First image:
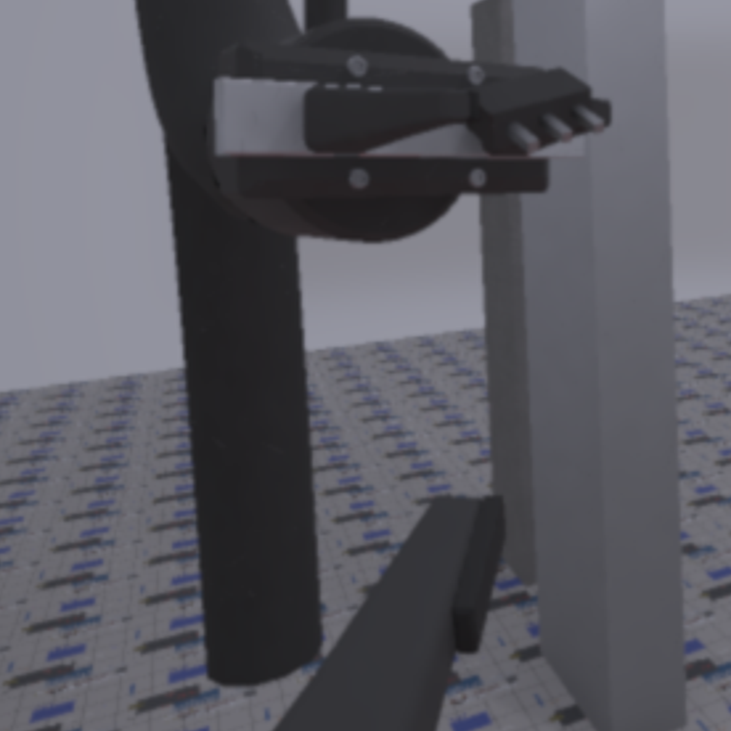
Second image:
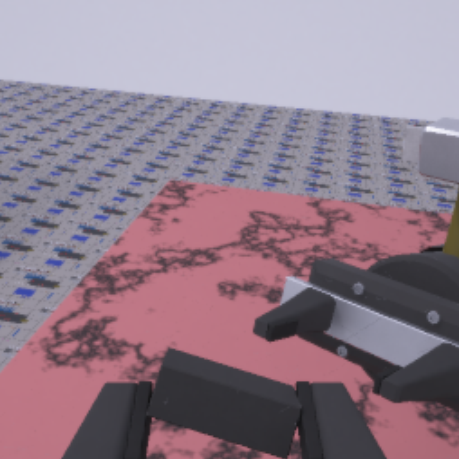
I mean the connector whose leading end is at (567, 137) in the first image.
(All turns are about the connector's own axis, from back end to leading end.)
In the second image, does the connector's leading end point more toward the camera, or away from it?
away
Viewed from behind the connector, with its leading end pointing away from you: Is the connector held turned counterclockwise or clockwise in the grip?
clockwise
